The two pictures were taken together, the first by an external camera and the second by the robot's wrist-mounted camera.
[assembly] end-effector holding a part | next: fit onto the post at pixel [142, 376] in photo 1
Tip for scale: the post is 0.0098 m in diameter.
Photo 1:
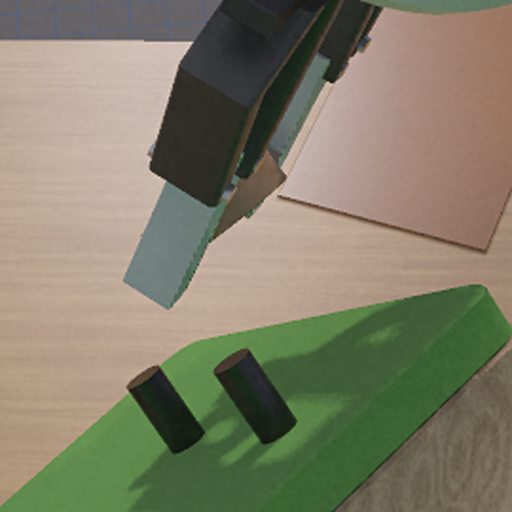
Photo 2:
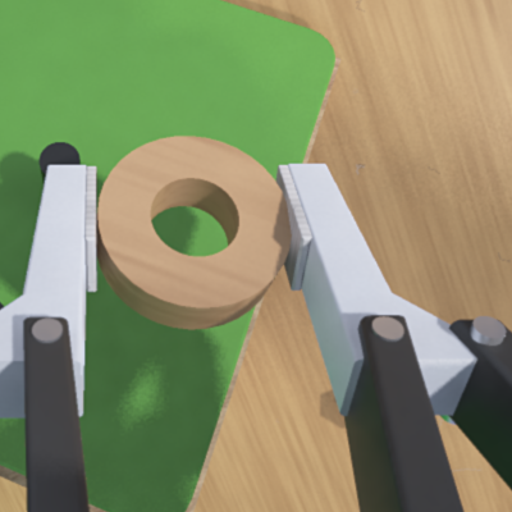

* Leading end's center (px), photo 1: (227, 223)
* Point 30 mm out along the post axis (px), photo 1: (74, 278)
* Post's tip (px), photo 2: (59, 160)
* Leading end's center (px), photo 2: (186, 242)
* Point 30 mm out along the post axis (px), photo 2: (51, 97)
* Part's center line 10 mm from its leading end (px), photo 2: (194, 218)
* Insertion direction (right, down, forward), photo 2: [0.00, 0.39, 0.92]
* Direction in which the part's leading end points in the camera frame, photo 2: [-0.06, 0.52, 0.85]
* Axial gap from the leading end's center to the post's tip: 19 mm
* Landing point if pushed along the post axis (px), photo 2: (177, 269)
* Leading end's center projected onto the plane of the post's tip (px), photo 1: (269, 286)
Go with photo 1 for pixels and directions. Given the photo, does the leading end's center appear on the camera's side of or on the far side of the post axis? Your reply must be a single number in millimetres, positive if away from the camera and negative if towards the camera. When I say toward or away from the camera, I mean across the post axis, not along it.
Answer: +4
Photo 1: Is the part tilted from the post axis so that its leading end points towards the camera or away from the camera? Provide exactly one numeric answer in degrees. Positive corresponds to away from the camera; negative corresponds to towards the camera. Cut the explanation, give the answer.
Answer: -8
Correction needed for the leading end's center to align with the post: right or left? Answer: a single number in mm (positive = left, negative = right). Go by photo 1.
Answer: +38
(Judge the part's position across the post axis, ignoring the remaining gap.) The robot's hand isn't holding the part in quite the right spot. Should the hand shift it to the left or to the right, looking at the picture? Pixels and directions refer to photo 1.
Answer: It should shift it to the left.
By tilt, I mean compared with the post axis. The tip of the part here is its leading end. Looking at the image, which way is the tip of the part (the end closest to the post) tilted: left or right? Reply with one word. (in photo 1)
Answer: right
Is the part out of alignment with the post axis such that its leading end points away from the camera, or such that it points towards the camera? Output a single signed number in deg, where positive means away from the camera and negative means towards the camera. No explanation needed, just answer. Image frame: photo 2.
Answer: -8
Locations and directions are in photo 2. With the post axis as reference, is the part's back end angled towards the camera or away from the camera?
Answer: Away
